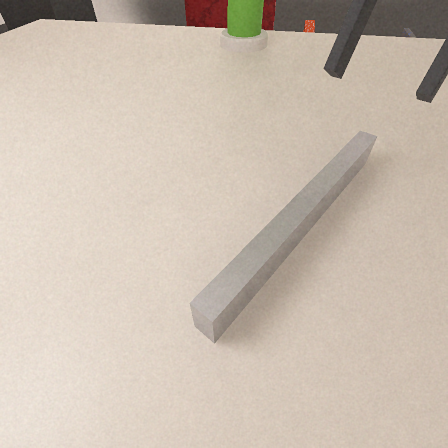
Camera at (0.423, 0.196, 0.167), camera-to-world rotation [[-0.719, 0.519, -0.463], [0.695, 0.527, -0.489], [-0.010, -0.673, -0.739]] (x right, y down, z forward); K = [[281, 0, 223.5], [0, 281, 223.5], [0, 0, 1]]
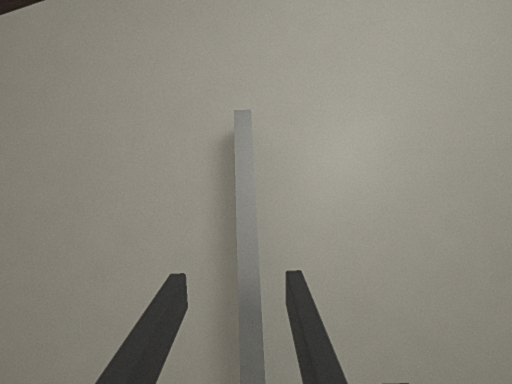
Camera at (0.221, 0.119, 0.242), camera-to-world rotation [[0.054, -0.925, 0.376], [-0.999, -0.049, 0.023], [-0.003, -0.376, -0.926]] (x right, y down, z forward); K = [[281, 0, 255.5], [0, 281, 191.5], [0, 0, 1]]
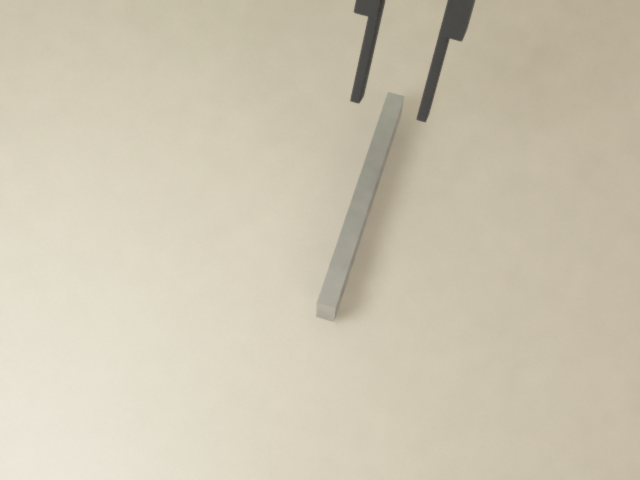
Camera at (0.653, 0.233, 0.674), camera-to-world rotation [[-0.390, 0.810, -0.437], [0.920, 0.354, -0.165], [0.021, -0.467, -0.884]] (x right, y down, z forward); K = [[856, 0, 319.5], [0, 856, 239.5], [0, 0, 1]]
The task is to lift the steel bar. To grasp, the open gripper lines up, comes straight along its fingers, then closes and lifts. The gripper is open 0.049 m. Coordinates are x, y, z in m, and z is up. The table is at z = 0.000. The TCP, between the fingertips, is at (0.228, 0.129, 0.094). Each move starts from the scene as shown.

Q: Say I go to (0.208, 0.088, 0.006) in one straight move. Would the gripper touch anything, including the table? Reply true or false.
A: true

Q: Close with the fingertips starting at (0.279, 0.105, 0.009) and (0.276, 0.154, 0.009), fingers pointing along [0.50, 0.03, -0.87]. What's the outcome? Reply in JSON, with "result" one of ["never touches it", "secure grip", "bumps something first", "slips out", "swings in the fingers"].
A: {"result": "secure grip"}

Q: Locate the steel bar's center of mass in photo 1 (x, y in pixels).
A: (304, 212)

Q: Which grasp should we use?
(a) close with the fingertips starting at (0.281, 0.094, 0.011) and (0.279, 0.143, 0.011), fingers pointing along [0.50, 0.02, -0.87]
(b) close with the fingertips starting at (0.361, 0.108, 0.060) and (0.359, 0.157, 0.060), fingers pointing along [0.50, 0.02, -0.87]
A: (a)

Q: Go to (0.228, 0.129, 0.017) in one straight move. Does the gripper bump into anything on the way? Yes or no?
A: No

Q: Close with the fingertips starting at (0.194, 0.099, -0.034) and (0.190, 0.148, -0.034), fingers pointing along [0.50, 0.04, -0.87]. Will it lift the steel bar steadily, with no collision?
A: No

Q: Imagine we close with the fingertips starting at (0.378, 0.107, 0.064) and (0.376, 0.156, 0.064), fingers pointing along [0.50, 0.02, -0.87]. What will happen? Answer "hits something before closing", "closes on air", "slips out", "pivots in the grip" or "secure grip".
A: closes on air

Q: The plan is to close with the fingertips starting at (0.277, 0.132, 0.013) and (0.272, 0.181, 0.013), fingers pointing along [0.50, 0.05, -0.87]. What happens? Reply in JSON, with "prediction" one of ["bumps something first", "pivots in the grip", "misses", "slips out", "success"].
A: {"prediction": "bumps something first"}

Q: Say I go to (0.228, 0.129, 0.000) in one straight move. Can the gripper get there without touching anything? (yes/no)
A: no

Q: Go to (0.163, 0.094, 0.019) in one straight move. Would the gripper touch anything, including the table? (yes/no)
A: yes
